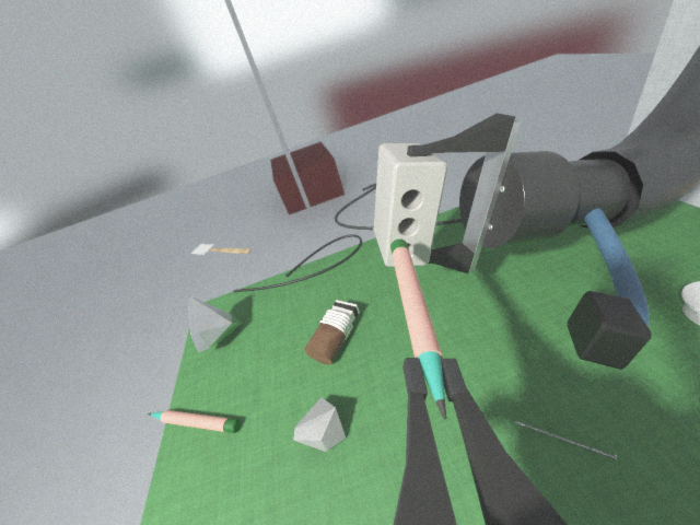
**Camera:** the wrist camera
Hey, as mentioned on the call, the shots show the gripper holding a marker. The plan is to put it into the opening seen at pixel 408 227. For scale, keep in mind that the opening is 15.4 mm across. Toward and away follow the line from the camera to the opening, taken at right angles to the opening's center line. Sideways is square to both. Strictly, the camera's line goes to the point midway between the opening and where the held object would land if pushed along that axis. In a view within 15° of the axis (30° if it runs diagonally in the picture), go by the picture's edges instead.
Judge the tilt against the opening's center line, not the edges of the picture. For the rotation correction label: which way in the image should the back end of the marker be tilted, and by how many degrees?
Right, 5°
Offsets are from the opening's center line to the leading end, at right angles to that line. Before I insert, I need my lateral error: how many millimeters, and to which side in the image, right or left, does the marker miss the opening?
12.3 mm, left
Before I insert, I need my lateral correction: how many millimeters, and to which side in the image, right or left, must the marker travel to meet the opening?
12.3 mm, right
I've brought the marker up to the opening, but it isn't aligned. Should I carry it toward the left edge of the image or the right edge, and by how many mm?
The right edge, 12.3 mm
